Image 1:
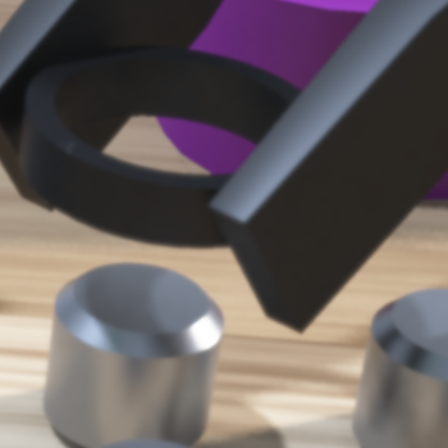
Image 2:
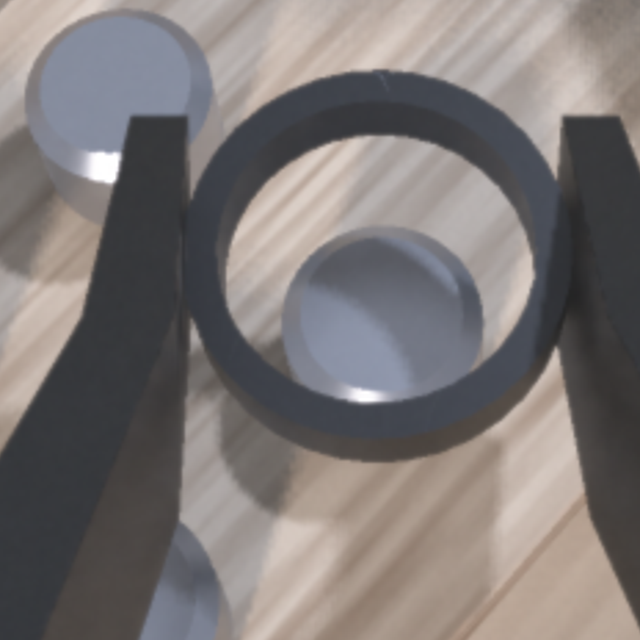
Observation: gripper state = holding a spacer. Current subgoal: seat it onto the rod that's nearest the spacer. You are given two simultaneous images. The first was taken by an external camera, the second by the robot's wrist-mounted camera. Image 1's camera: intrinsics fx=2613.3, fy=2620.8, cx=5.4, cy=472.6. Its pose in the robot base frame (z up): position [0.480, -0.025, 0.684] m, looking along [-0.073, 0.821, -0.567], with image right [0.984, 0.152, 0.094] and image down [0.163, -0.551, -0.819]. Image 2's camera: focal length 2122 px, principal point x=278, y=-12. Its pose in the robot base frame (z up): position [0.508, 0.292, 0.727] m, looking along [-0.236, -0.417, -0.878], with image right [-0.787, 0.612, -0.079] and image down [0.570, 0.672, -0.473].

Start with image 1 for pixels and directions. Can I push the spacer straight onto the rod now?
Yes. It's lined up and straight, so push it straight on.
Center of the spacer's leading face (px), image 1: x=169, y=173
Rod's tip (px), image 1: x=141, y=297
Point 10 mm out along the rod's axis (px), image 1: x=152, y=221
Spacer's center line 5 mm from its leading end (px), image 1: x=175, y=133
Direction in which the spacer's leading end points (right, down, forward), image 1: [-0.10, 0.82, 0.57]
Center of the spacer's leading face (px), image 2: x=378, y=276
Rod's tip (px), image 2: x=381, y=313
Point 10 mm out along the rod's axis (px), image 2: x=377, y=276
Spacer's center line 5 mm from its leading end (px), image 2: x=376, y=256
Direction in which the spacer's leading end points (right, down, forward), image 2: [0.08, 0.47, 0.88]
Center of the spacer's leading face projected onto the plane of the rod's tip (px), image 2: x=384, y=333
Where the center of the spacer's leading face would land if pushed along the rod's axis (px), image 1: x=152, y=291
